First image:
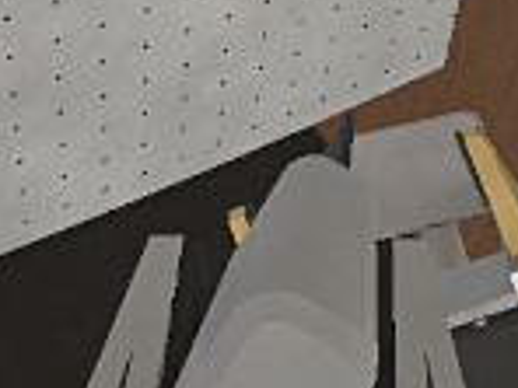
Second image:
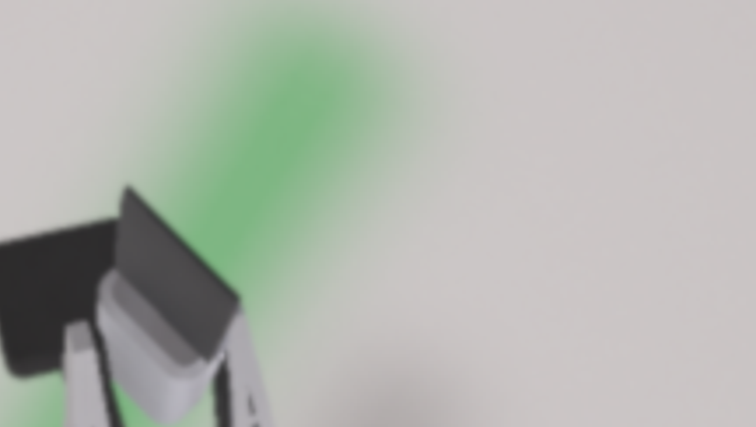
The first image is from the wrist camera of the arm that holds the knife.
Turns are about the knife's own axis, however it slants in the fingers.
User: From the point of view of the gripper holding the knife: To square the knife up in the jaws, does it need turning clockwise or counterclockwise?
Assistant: Counterclockwise
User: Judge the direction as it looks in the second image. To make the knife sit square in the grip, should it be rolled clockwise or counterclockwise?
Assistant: Clockwise
